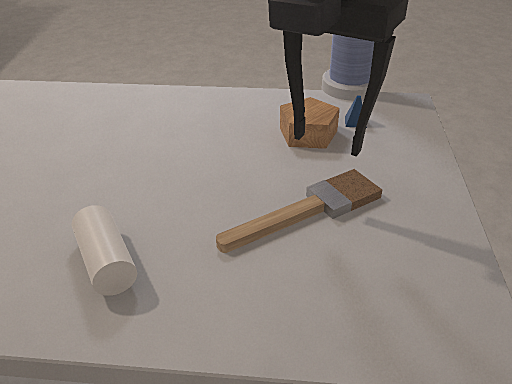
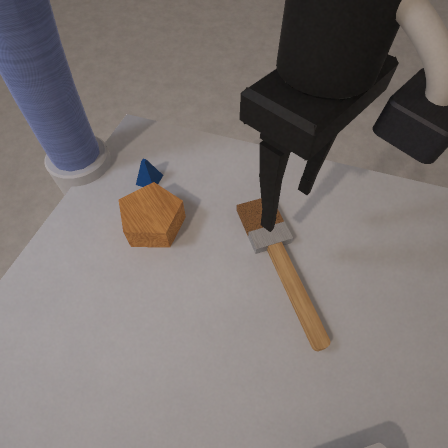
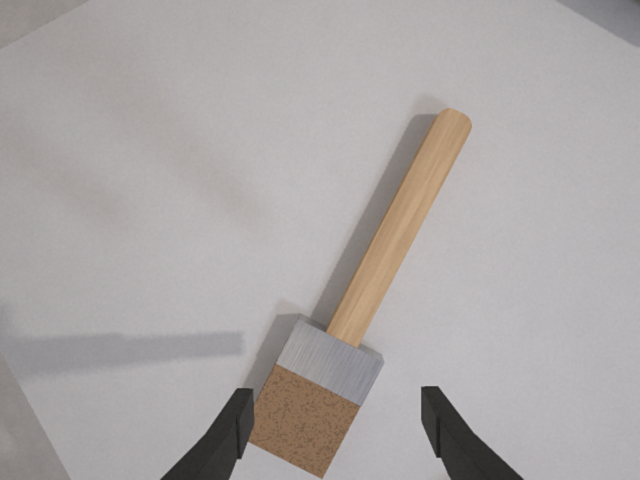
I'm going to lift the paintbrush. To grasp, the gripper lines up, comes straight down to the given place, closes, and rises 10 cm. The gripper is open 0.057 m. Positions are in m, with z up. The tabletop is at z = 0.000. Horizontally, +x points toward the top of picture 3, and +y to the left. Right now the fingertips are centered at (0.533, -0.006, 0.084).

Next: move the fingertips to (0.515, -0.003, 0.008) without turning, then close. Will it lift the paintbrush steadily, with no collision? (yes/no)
no

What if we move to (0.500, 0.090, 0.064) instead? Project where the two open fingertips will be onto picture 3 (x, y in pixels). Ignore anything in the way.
(27, 458) and (167, 457)

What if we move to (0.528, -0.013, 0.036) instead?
(289, 368) and (415, 367)

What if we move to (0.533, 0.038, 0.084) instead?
(128, 404) and (292, 402)

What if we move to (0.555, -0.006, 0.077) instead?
(256, 336) and (417, 333)

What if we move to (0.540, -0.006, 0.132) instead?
(215, 472) and (464, 470)

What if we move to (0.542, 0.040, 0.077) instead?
(132, 369) and (289, 367)
